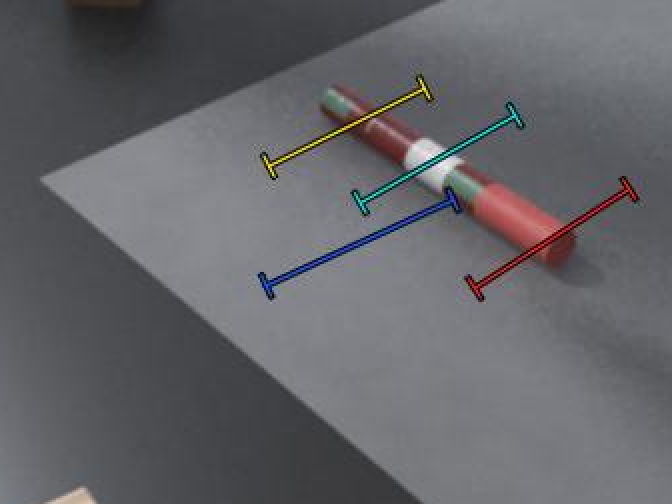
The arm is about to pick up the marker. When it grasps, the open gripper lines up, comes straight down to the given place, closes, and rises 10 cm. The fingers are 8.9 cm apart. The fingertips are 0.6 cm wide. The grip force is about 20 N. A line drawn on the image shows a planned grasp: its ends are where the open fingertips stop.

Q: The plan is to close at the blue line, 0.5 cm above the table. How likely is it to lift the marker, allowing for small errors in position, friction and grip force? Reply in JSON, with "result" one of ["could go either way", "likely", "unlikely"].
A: {"result": "unlikely"}
